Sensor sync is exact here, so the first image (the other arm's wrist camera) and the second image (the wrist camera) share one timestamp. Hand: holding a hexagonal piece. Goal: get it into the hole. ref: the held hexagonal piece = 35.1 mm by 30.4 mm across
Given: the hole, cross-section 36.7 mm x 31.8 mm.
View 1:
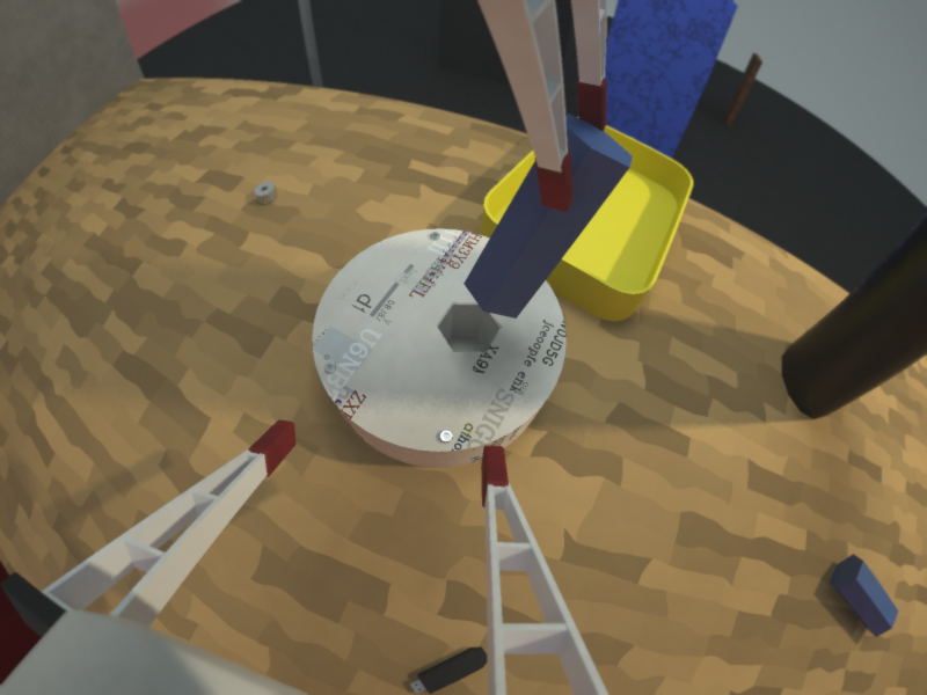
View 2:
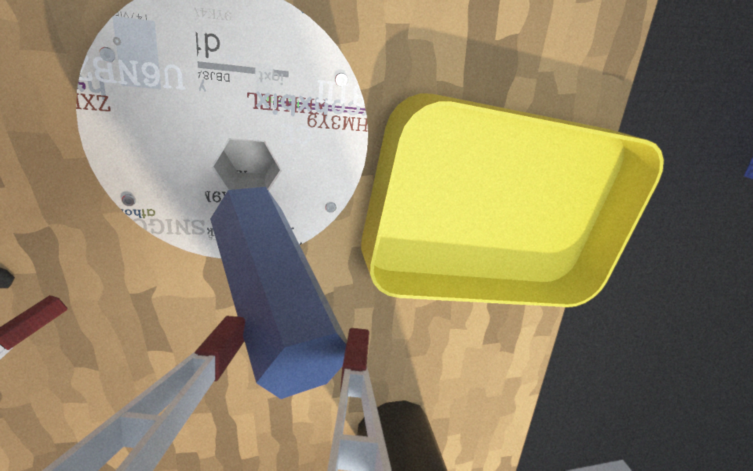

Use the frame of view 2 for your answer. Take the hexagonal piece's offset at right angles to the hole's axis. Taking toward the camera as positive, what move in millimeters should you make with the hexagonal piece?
10 mm

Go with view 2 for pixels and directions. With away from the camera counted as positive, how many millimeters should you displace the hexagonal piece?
-10 mm

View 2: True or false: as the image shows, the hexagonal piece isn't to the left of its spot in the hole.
True

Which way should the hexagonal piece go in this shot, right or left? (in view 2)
It should go left.

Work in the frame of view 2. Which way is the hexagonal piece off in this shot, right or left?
It's off to the right.

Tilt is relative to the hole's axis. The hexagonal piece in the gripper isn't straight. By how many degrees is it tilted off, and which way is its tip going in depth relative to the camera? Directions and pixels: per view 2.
9.3°, tip toward the camera

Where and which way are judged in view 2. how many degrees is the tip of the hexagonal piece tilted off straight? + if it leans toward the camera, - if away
+9.3°

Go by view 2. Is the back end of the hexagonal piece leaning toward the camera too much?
No

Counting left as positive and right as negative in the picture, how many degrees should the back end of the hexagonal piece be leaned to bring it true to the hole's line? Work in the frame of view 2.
18.4°

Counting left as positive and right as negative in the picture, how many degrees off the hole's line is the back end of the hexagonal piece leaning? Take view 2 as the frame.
-18.4°

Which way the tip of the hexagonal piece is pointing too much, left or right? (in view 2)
It points too much to the left.
